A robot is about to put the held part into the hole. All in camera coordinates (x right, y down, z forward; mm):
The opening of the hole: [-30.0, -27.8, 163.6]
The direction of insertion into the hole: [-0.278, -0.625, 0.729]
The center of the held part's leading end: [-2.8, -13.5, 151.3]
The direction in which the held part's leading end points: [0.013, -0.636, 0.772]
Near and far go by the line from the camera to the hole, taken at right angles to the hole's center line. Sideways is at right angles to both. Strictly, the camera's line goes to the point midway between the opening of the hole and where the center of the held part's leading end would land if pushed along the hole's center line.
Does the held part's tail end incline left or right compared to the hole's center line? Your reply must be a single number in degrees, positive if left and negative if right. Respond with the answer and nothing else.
16

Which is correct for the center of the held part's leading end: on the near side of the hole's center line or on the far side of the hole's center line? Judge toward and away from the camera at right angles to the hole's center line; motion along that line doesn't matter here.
far side

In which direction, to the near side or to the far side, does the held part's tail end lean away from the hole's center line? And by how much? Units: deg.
near side, 5 degrees

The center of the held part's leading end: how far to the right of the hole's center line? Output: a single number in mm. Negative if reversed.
19.7
